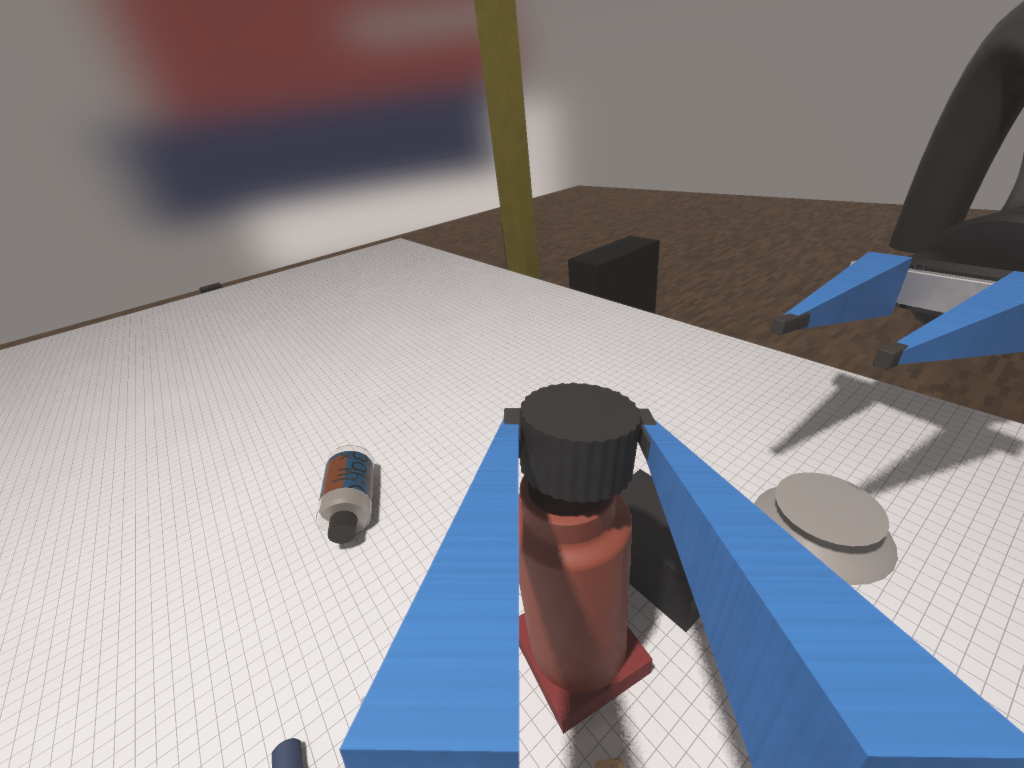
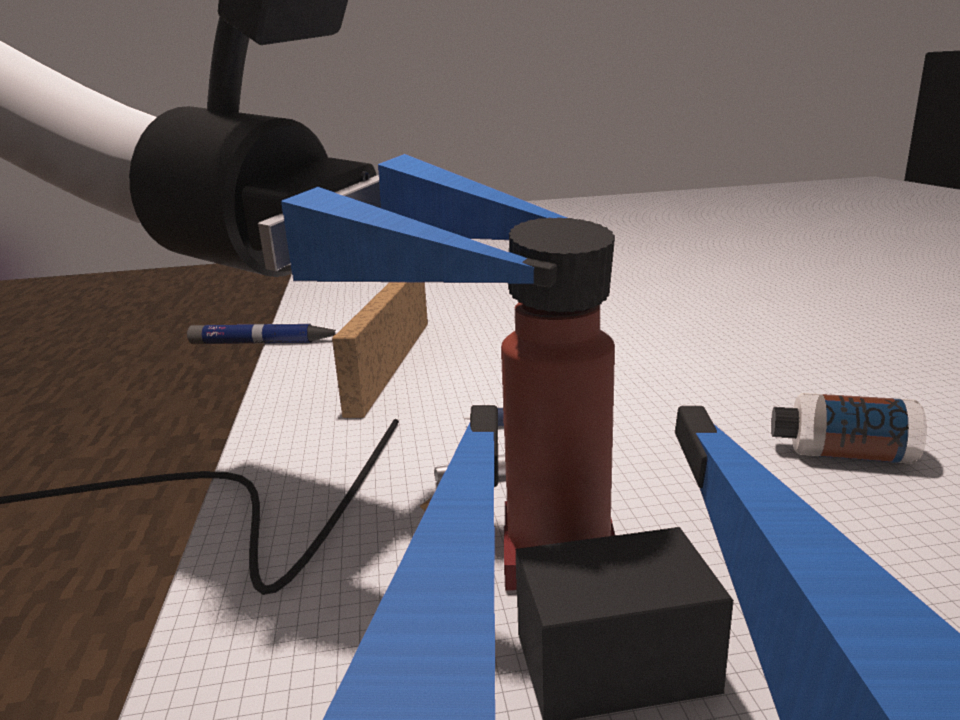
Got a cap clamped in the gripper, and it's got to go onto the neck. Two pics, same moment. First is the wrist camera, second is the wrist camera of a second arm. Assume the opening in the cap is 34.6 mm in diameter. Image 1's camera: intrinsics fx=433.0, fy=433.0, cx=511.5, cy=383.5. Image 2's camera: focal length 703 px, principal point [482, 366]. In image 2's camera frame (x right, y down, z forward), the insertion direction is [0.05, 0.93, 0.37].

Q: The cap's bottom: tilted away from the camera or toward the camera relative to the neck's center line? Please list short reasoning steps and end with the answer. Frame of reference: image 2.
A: Bottom at [558, 290]
20 mm back along its center line: [561, 239]
If it were straight, that would be at [558, 237]
The difference has a component of 1.6 px toward the camera
At about 0.55 px/mm, that's 1.6 / 0.55 = 2.9 mm
Its top leans asin(2.9 / 20) = 8° that way, so its bottom points away from the camera
=> away

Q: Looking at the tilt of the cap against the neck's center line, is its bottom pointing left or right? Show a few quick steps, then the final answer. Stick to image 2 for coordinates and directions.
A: Bottom at [558, 290]
20 mm back along its center line: [561, 239]
If it were straight, that would be at [558, 237]
The difference has a component of 3.2 px right
At about 2.75 px/mm, that's 3.2 / 2.75 = 1.2 mm
Its top leans asin(1.2 / 20) = 3° that way, so its bottom points left
=> left

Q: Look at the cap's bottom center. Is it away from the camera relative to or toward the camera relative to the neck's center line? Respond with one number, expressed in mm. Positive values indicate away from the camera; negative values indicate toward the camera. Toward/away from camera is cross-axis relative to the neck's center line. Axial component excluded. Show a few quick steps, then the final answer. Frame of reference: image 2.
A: Image 2: bottom at [558, 290], neck at [557, 305]
Image 1: bottom at [575, 464], neck at [566, 485]
Let g be the gap along the axis, d the offset away from image 2's camera, and s the offset to the right in image 2
s ≈ 0.6 mm
In image 2 it looks 5.7 mm out along the axis: 0.96 g + 0.29 d = 5.7
In image 1 it looks 3.5 mm across the axis (right is positive): -0.9 d - 0.44 s = 3.5
Solving: g = 7.2 mm, d = -4.2 mm
=> -4.2
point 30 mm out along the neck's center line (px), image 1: [561, 416]
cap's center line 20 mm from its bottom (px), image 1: [579, 414]
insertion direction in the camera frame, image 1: [0.12, 0.84, 0.54]
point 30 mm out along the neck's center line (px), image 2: [556, 227]
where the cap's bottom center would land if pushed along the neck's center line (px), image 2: [558, 308]
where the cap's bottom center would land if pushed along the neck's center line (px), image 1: [576, 479]
